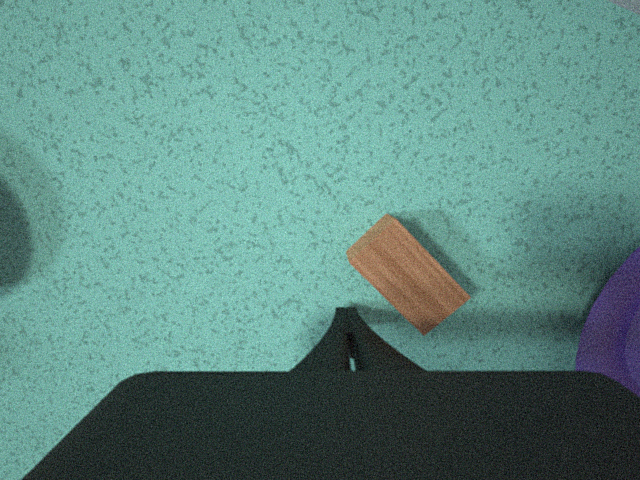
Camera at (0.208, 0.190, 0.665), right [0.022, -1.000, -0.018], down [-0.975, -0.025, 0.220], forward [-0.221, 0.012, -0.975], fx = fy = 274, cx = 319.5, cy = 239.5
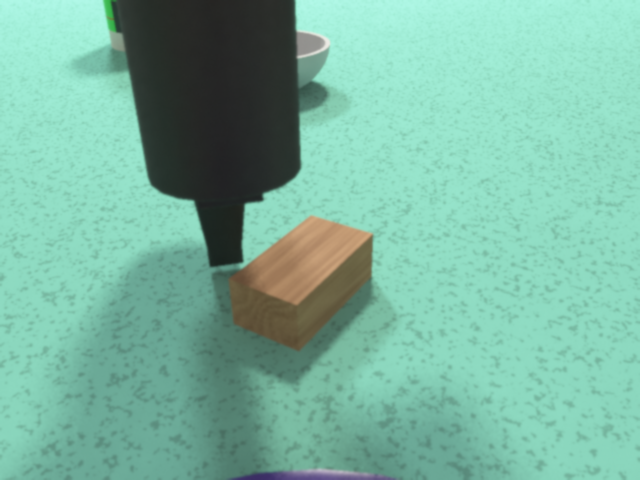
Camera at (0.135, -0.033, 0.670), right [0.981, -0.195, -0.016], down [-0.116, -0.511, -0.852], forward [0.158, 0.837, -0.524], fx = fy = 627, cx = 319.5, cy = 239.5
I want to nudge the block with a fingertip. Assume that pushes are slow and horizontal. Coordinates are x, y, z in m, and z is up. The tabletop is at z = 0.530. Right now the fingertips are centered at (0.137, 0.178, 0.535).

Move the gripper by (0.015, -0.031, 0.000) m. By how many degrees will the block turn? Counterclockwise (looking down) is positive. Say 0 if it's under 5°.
33
